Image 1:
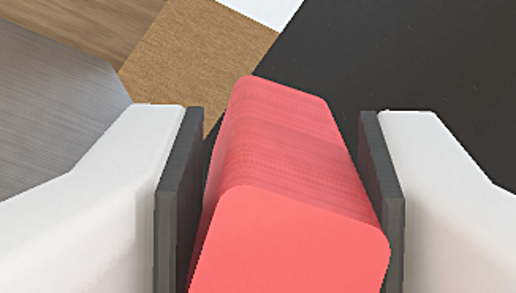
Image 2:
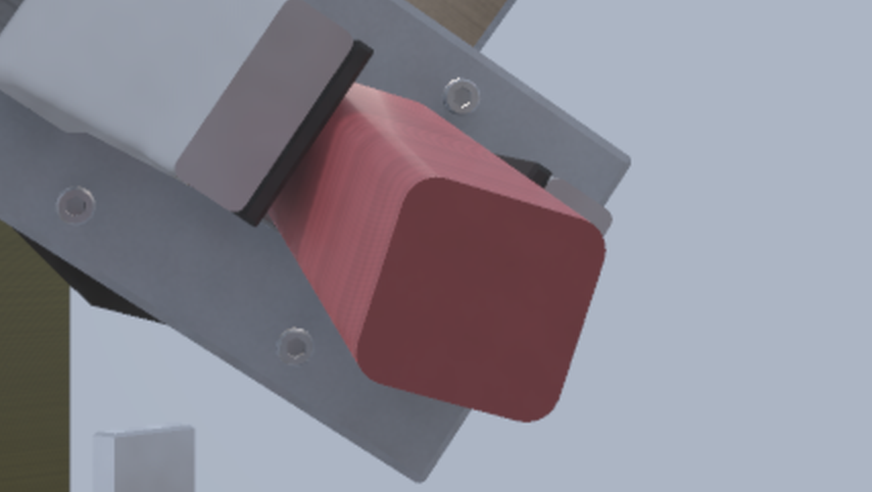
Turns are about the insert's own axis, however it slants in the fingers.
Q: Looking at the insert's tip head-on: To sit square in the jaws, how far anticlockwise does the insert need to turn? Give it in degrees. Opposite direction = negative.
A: -17.0
